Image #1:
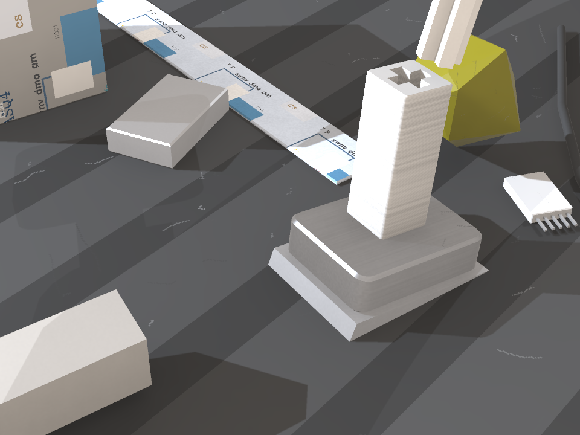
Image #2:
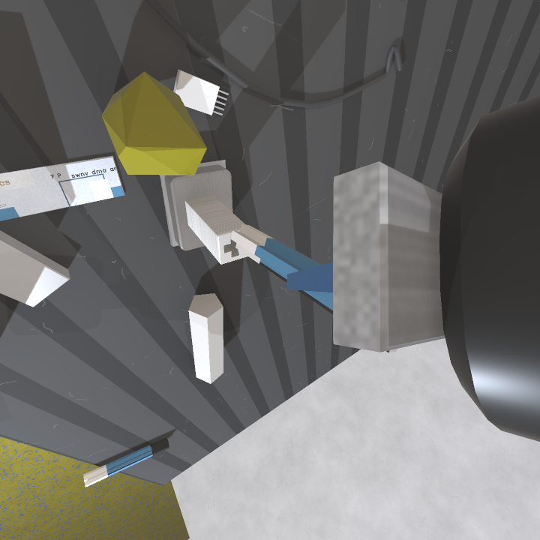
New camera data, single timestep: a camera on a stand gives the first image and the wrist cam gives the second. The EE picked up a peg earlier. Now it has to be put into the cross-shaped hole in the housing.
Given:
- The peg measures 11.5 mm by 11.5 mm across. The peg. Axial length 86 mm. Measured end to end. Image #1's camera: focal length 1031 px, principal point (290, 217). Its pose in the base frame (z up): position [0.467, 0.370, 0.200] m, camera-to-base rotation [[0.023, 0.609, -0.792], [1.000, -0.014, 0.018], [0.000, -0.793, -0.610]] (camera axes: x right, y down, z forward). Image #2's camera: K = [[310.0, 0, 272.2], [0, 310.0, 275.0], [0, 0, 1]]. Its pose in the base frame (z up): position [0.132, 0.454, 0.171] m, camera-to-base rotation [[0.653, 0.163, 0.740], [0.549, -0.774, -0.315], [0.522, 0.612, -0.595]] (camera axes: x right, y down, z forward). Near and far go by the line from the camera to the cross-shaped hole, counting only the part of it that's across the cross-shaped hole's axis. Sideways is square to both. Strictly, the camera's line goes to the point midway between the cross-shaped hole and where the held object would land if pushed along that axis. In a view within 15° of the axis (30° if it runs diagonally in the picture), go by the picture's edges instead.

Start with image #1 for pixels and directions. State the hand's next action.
Swing the peg's tail end 8 degrees to the left and 4 degrees nearer to the camera, pivoting on its tip. Turn it 23 degrees anticlockwise, as seen from its tail end. Shift the peg 6.5 mm to the left and 4.1 mm nearer to the camera. Then push it straight in.
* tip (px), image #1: (438, 58)
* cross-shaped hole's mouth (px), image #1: (409, 77)
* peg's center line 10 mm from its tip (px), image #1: (449, 23)
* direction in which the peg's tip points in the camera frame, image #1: [-0.23, 0.83, 0.50]
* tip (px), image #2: (242, 236)
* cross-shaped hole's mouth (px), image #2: (235, 246)
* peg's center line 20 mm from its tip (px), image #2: (265, 250)
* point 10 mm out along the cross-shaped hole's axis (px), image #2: (244, 256)
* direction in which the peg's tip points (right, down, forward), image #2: [-0.56, -0.39, 0.73]
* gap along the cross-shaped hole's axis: 4.6 mm
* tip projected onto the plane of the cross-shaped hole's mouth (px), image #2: (237, 232)
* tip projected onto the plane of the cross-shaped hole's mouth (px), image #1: (435, 74)
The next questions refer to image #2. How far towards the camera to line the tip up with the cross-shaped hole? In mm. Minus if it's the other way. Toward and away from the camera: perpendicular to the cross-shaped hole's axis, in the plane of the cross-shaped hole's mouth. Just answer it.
-5.0
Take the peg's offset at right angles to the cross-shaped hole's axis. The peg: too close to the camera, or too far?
Too close
